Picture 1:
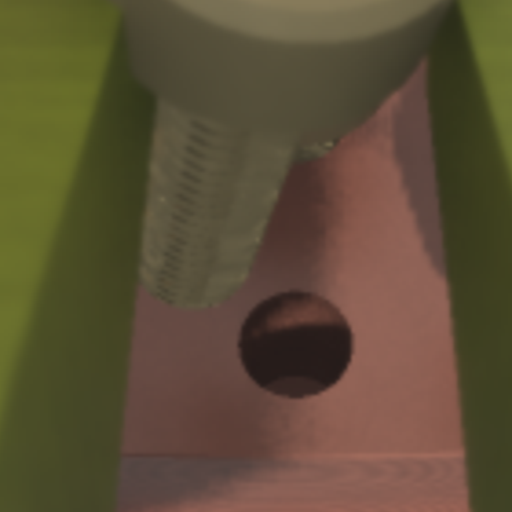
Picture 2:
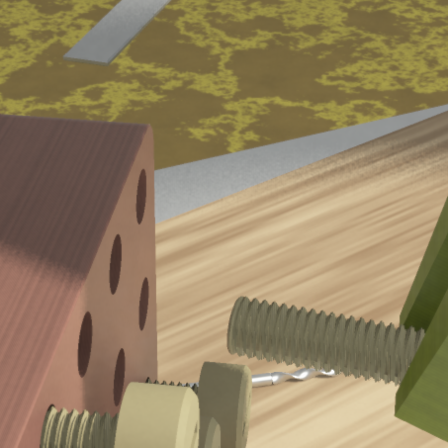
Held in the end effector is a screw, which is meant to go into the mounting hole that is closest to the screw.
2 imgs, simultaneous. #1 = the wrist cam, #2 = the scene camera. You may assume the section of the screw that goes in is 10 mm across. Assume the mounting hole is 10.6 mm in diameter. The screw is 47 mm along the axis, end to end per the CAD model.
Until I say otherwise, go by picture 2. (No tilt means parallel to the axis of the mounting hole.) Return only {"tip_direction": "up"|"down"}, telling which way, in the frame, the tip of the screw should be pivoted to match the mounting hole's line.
{"tip_direction": "down"}
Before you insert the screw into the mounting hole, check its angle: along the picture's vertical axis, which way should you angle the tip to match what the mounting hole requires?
Down
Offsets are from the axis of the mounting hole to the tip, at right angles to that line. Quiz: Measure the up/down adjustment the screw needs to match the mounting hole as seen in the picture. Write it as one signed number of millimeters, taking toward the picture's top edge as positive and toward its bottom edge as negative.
-5.2 mm
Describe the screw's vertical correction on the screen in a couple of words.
Move it down
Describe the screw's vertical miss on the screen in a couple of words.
Too far up
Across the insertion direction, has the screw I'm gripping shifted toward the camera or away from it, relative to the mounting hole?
It has shifted away from the camera.
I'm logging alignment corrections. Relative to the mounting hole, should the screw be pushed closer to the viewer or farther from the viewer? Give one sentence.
It should be pushed closer to the viewer.
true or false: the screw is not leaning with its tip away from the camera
false
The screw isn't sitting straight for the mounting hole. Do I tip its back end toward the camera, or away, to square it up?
Away
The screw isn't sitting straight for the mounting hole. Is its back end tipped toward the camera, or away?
Toward
